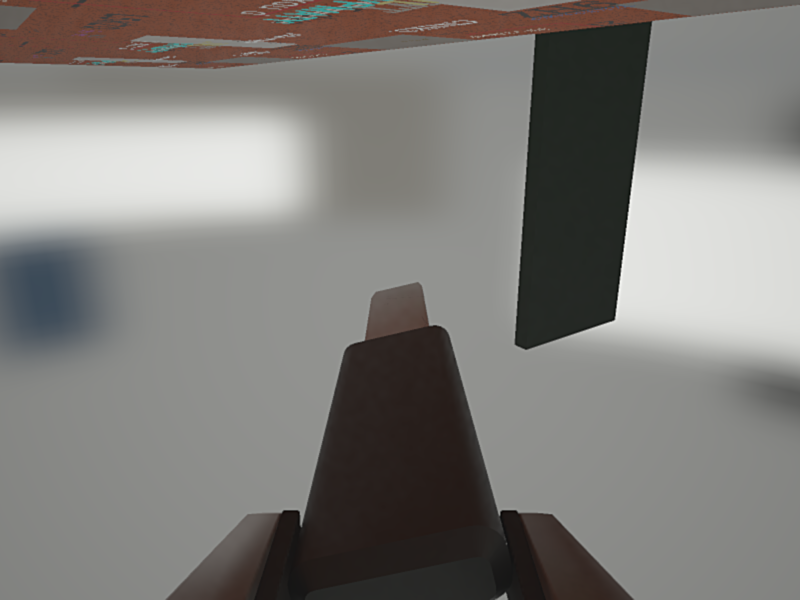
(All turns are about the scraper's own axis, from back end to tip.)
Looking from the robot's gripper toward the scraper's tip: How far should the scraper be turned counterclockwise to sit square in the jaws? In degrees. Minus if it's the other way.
-13
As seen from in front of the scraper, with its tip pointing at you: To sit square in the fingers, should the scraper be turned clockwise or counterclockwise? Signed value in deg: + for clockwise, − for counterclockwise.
-13
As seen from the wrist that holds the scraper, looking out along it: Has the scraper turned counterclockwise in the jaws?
Yes
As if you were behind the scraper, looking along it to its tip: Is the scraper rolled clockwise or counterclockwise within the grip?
Counterclockwise
